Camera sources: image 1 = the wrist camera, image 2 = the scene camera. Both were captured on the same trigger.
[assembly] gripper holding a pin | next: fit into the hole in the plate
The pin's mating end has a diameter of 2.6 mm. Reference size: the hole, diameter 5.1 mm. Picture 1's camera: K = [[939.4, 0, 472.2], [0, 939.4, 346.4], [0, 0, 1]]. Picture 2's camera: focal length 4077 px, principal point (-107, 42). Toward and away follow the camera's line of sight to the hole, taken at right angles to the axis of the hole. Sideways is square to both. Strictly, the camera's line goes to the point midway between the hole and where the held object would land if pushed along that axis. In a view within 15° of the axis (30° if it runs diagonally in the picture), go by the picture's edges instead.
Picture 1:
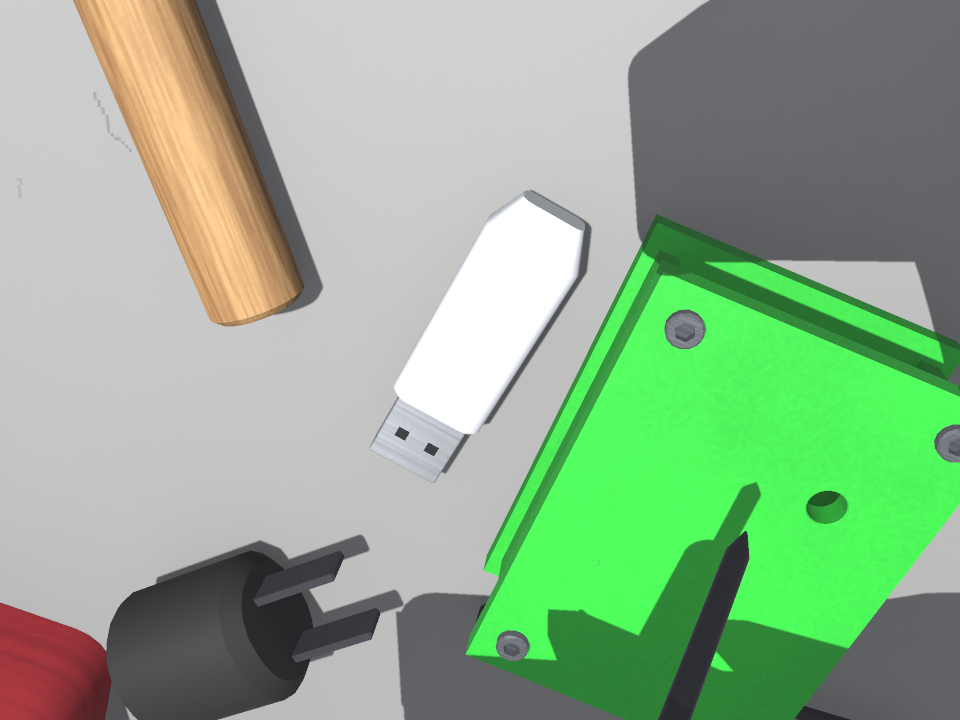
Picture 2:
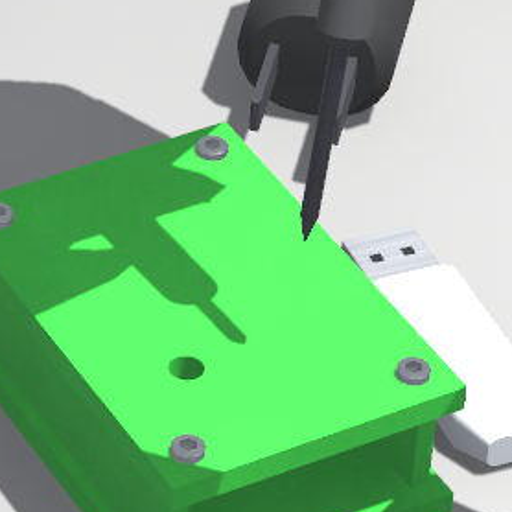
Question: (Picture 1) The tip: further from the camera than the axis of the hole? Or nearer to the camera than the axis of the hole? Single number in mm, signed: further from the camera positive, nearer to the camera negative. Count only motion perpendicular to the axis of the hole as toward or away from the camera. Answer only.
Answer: -13
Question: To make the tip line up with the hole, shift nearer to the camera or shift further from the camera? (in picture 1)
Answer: further
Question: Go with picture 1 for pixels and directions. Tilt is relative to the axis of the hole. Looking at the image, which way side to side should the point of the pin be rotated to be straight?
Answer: Left
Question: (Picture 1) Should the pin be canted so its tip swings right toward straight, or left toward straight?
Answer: Left
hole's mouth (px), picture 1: (827, 508)
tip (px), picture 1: (745, 532)
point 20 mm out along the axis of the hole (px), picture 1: (862, 609)
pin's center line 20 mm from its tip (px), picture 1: (695, 665)
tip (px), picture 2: (304, 241)
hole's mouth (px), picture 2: (186, 367)
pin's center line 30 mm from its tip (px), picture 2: (341, 37)
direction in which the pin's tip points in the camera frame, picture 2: [-0.14, 0.94, 0.30]
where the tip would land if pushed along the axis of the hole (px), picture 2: (294, 348)
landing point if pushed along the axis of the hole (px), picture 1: (727, 442)
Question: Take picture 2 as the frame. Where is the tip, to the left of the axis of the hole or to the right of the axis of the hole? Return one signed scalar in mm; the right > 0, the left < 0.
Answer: 15
